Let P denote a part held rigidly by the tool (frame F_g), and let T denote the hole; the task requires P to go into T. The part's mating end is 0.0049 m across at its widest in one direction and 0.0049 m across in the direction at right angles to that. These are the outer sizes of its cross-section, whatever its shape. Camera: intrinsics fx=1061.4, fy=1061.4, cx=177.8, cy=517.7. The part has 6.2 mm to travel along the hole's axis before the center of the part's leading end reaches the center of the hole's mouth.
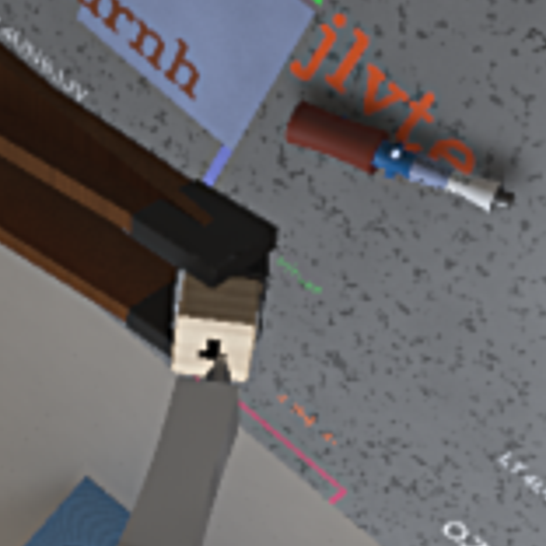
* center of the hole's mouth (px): [213, 349]
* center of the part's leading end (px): [222, 360]
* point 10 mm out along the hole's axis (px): [208, 384]
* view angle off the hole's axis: 42°
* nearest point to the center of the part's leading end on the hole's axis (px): [210, 370]
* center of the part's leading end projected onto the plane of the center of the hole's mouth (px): [224, 339]
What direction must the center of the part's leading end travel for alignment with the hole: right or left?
left
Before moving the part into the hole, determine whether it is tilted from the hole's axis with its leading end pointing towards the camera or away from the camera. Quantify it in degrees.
0°
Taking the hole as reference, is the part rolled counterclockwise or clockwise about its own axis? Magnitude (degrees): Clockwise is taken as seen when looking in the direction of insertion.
Hard to tell from this view: somewhere between 26° clockwise and 19° counterclockwise. I'd look again from closer, or from another side.
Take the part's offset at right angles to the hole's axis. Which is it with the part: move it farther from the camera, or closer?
Move it farther from the camera, 3.2 mm.
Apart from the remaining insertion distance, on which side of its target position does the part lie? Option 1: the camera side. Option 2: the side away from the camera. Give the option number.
1
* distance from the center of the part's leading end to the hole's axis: 3.8 mm
